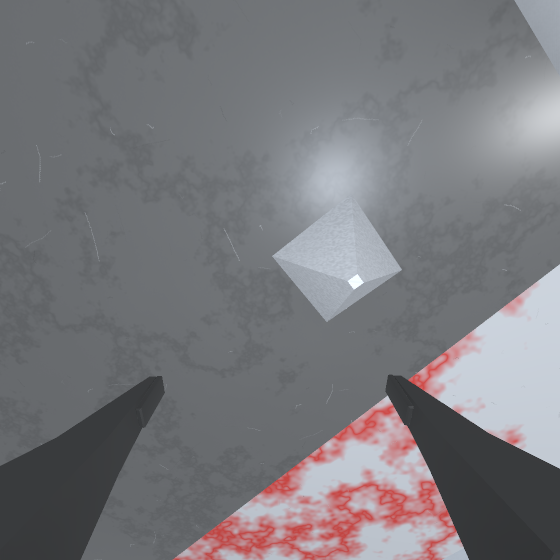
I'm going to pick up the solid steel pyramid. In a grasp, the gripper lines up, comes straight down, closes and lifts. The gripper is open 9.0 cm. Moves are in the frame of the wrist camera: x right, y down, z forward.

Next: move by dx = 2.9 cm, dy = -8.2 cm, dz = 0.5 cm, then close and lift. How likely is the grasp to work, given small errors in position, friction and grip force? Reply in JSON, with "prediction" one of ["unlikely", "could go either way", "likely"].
{"prediction": "unlikely"}

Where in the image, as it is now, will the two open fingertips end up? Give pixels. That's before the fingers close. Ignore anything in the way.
[238, 185] and [449, 187]

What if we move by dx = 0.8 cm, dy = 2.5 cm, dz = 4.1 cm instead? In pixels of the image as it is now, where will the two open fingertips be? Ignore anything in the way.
[212, 398] and [370, 397]

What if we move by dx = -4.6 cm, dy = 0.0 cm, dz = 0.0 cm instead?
[49, 383] and [272, 382]

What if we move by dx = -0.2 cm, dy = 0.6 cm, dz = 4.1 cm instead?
[194, 363] and [352, 362]

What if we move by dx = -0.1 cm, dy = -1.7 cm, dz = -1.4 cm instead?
[143, 350] and [400, 349]
